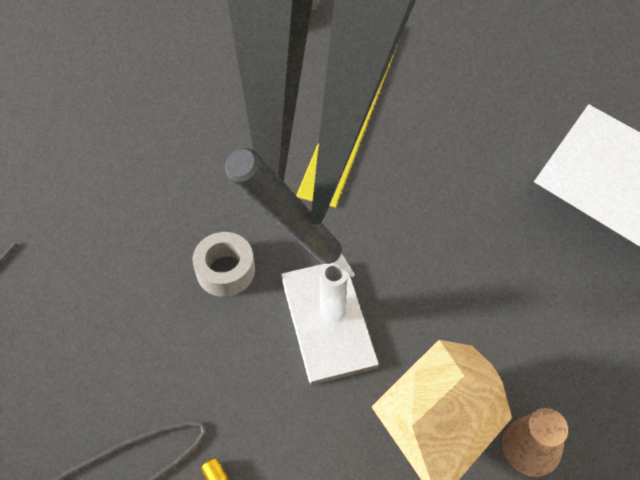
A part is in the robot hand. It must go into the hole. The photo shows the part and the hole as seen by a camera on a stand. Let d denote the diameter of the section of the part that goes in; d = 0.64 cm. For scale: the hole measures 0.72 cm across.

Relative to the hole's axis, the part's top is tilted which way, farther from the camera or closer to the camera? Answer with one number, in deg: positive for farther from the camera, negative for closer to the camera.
-13
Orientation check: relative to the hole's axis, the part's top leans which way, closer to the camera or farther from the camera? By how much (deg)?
closer, 13°
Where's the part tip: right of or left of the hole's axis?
right
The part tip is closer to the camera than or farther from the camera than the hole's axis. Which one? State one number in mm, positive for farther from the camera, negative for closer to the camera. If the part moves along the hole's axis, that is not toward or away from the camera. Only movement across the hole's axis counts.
-2.9
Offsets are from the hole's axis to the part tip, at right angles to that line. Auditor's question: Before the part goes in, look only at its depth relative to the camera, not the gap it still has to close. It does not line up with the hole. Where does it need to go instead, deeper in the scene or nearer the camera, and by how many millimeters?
Deeper in the scene, 2.9 mm
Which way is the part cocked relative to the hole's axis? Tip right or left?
right
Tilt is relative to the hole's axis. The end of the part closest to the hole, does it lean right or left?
It leans right.
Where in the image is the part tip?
(353, 275)
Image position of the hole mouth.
(333, 273)
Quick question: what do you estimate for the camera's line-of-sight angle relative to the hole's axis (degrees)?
29°
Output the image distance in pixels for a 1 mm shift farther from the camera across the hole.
2.3
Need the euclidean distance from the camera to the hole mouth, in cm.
28.2 cm
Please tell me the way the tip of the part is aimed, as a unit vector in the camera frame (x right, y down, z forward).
[0.32, 0.32, 0.89]
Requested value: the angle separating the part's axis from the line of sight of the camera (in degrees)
23°
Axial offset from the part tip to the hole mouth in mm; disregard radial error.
4.4 mm
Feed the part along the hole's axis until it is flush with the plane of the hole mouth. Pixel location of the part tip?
(352, 280)
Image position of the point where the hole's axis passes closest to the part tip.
(334, 267)
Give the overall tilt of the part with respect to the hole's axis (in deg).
22°
